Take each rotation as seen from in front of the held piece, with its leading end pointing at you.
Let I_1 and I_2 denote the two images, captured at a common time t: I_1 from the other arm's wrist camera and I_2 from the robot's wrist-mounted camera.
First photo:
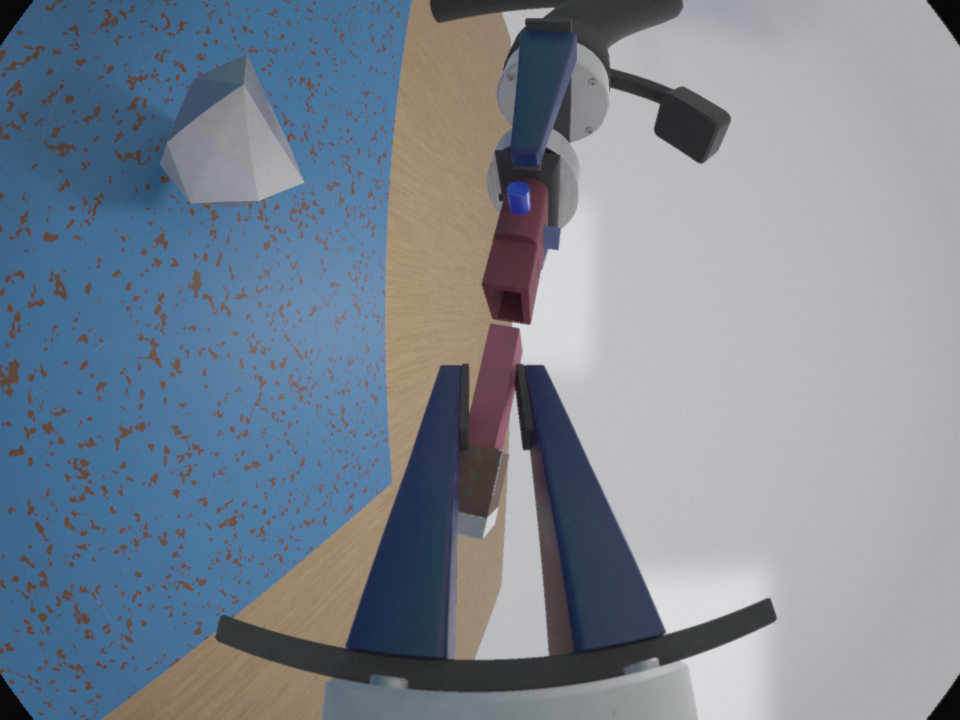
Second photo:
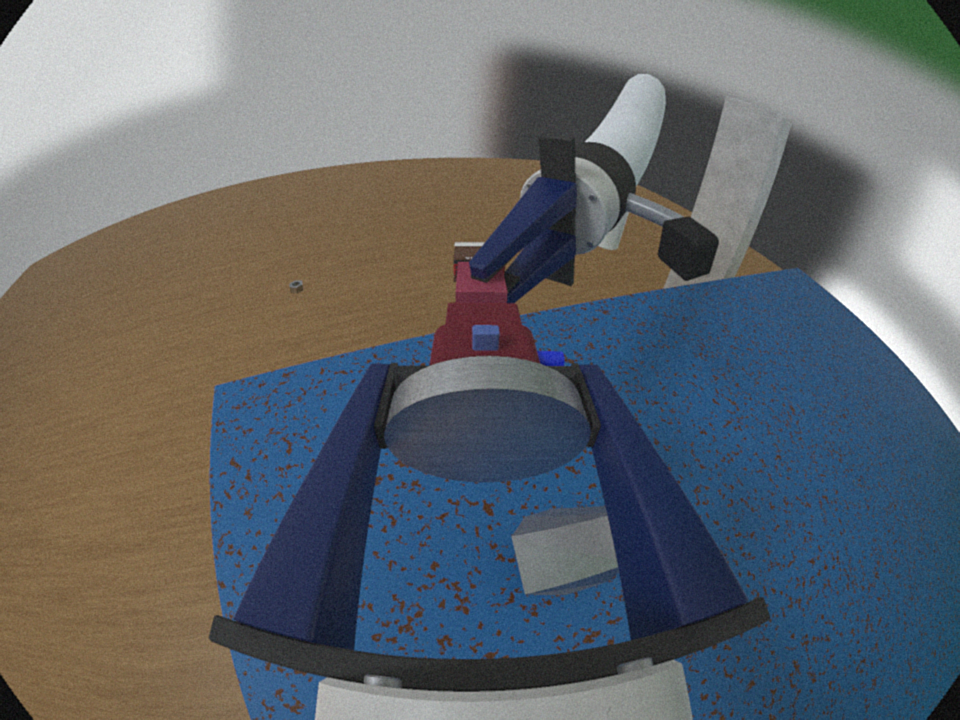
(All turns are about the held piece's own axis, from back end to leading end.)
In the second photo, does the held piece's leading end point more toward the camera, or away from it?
Away
